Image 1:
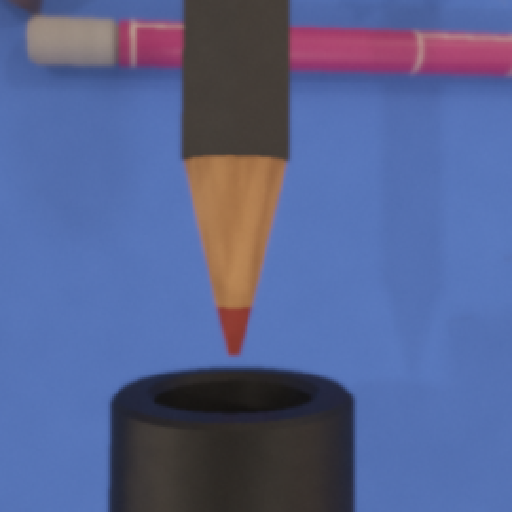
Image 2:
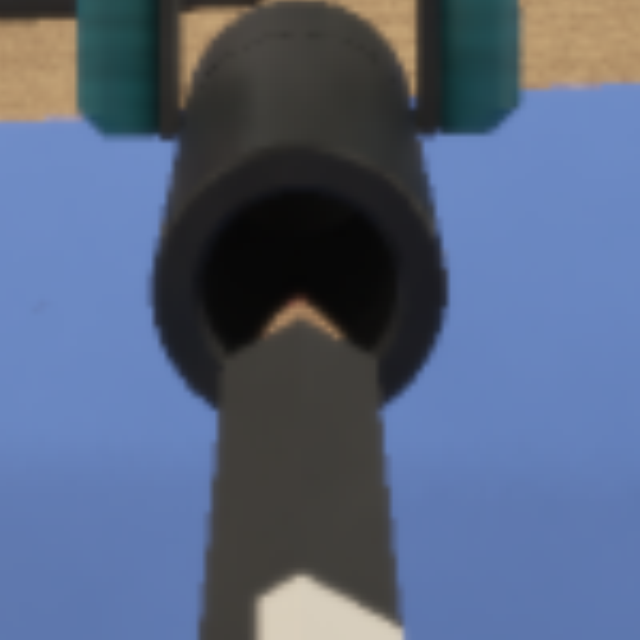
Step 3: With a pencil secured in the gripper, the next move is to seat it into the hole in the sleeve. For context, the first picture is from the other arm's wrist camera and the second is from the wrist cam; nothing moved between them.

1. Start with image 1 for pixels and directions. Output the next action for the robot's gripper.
It's lined up and straight, so guide it straight in.
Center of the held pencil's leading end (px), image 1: (234, 354)
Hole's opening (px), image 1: (233, 389)
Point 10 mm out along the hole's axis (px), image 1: (234, 261)
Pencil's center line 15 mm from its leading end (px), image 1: (235, 164)
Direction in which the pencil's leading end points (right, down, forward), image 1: [0.00, 1.00, -0.07]
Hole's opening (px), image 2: (299, 291)
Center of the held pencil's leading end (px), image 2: (299, 306)
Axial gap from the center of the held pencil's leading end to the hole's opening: 3 mm
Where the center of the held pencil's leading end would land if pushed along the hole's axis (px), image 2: (299, 291)
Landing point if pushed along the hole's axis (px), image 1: (233, 389)
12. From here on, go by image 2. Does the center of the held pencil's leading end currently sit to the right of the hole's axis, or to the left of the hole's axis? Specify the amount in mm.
0 mm
